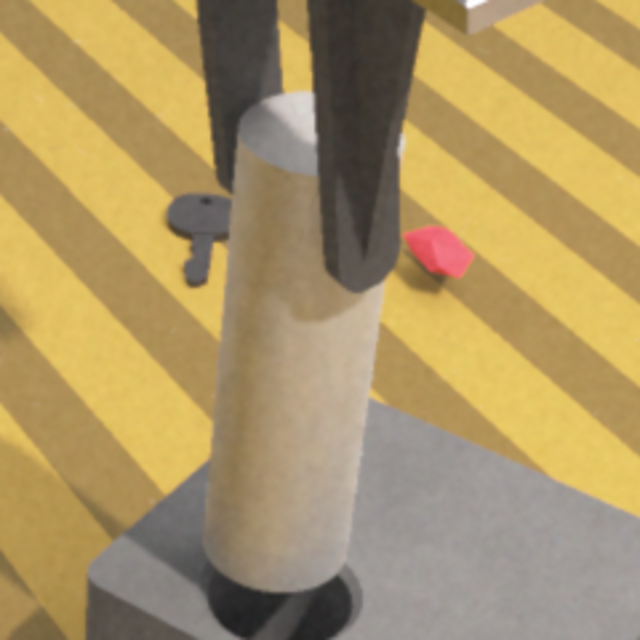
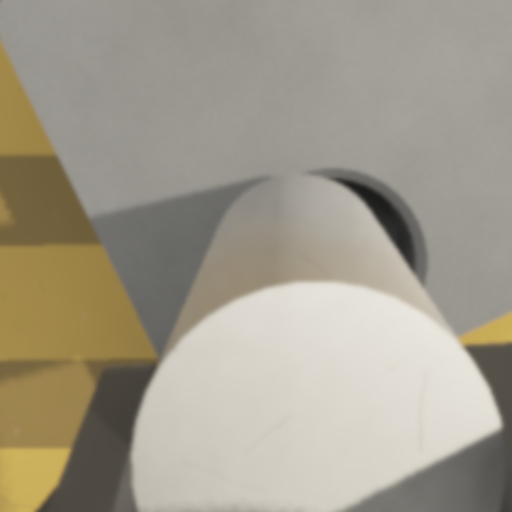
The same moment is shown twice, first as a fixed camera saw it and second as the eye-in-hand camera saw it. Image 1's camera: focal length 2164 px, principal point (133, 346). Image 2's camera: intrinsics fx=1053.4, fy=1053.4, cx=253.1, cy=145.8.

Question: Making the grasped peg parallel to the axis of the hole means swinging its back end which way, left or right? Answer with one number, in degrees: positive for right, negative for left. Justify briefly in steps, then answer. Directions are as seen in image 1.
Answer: Tip at (274, 542)
50 mm back along its center line: (296, 357)
If it were straight, that would be at (294, 357)
The difference has a component of 1.4 px right
At about 4.93 px/mm, that's 1.4 / 4.93 = 0.3 mm
Its back end leans asin(0.3 / 50) = 0° that way
Answer: 0

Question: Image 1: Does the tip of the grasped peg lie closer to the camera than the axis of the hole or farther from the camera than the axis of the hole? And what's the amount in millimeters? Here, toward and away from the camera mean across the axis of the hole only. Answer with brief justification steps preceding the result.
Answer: Tip at (274, 542), hole at (280, 591)
Gap along the axis ≈ 8.2 mm
Pushed straight in, it lands at (271, 570)
Its miss has a component of 19.7 px farther from the camera
Scale that way ≈ 3.07 px/mm
Offset = 19.7 / 3.07 = 6.4 mm
Answer: farther, 6.4 mm
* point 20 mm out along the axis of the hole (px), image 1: (288, 521)
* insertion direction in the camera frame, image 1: [-0.04, 0.81, 0.59]
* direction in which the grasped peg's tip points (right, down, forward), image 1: [-0.05, 0.81, 0.59]
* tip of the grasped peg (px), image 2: (298, 260)
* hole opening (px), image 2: (332, 262)
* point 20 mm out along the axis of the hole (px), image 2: (337, 283)
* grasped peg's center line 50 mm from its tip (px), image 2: (304, 323)
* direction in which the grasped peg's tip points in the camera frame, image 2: [0.03, -0.06, 1.00]
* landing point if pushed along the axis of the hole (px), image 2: (297, 252)
